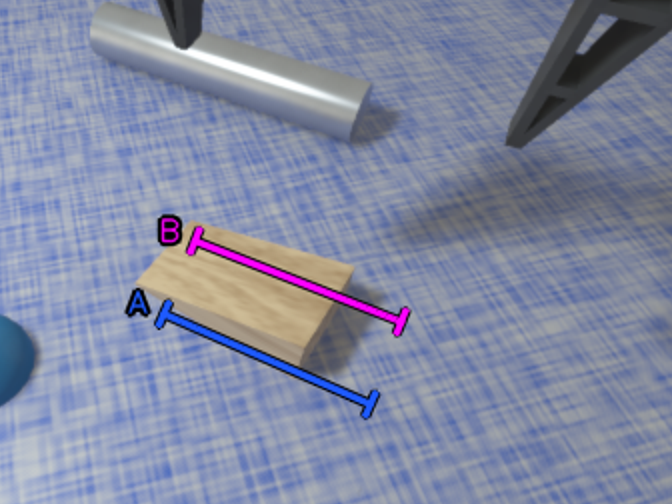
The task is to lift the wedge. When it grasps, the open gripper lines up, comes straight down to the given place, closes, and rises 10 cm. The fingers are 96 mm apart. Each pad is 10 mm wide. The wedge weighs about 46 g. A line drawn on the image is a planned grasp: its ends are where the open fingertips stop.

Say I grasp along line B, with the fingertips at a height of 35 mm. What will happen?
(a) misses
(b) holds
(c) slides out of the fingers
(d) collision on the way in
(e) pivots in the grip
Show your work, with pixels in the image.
Open fingertips: (195, 240) and (401, 321)
Way in: clear.
Between the pads: nothing. They close 4 mm short of it.
Answer: a
